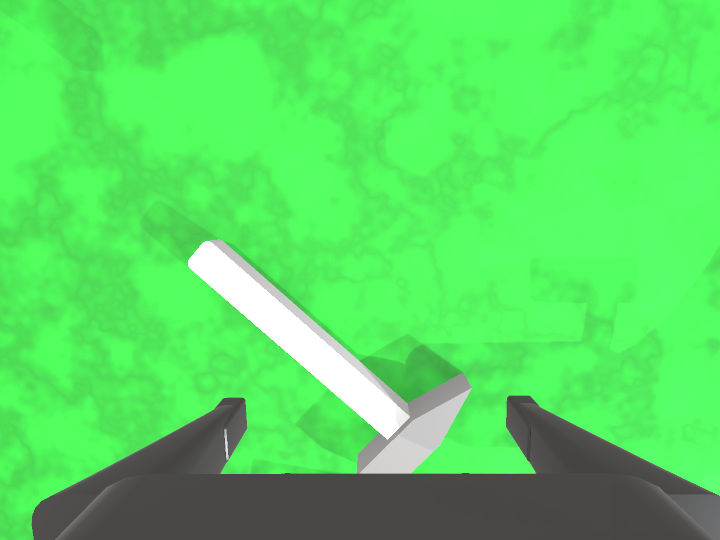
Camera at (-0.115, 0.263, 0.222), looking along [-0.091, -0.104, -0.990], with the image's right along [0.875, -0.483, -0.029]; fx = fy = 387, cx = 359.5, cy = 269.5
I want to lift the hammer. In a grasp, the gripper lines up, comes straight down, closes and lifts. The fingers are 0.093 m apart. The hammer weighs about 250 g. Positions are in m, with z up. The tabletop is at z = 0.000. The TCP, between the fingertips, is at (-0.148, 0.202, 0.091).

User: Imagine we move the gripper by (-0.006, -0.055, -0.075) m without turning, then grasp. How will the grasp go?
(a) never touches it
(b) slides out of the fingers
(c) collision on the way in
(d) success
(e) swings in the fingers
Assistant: d

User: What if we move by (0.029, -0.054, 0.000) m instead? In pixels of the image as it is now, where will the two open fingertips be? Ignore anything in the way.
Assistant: (388, 499) and (644, 499)

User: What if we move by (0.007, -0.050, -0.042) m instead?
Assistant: (340, 450) and (536, 449)

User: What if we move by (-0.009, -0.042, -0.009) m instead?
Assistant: (288, 498) and (523, 498)

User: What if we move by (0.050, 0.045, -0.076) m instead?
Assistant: (329, 230) and (505, 226)
